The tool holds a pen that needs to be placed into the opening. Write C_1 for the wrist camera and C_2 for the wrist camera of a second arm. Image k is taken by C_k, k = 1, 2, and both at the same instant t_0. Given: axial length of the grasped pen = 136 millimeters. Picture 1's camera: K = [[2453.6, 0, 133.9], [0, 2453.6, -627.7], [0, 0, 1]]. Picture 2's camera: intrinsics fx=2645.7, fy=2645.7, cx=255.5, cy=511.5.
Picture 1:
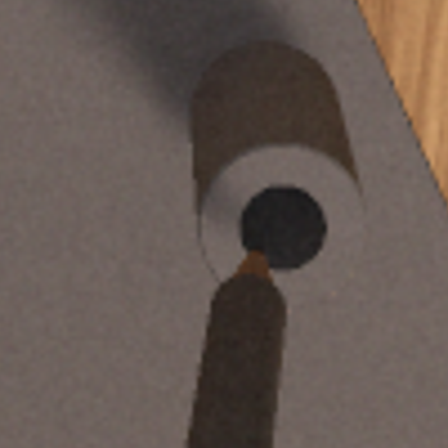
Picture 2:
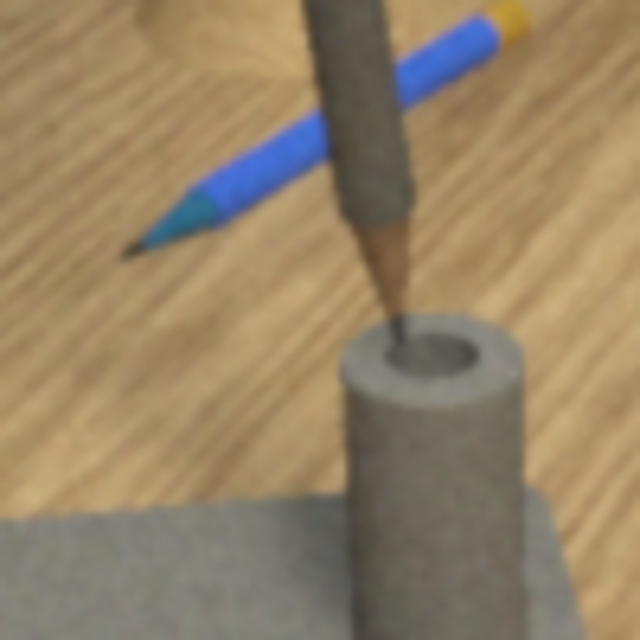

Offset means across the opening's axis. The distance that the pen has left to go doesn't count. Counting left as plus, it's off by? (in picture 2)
3.2 mm

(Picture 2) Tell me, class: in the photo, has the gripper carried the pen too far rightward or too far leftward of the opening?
It has carried it too far leftward.

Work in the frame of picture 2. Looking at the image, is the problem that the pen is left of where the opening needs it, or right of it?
It's left of it.

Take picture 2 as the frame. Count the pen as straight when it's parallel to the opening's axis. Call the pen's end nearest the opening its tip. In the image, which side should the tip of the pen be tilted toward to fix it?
Left

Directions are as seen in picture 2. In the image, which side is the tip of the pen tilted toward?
Right
